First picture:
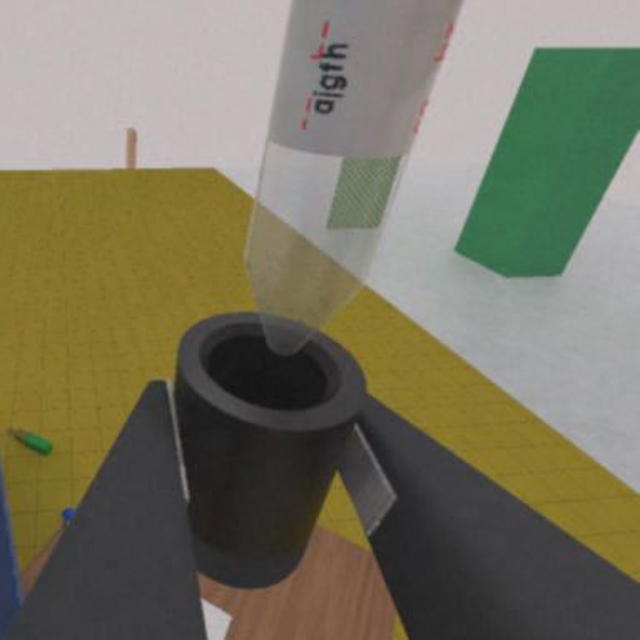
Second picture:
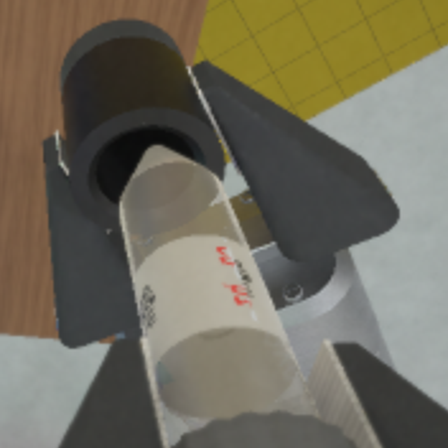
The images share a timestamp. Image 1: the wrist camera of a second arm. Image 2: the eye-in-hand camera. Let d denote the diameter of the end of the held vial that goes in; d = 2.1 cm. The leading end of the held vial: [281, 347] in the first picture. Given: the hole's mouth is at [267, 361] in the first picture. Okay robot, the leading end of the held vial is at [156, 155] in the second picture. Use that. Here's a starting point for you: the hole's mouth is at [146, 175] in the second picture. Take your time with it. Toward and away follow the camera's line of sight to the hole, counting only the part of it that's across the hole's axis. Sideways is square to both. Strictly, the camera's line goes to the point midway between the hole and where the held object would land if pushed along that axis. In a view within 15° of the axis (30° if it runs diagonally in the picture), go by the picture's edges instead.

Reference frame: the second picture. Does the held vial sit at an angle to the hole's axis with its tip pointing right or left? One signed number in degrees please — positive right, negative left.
0

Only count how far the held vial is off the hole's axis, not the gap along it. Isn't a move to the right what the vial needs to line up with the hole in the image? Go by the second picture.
No

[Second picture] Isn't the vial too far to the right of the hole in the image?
Yes

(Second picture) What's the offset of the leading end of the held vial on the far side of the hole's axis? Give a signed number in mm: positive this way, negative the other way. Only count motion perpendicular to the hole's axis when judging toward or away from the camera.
-4.9

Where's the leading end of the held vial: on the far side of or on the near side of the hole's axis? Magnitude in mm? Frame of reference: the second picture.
4.9 mm to the near side
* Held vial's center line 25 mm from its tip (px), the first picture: [311, 235]
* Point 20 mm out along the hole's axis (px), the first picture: [288, 272]
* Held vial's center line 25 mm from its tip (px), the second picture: [177, 224]
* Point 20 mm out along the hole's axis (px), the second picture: [160, 230]
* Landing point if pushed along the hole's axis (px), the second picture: [156, 154]
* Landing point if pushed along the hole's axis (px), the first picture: [281, 348]
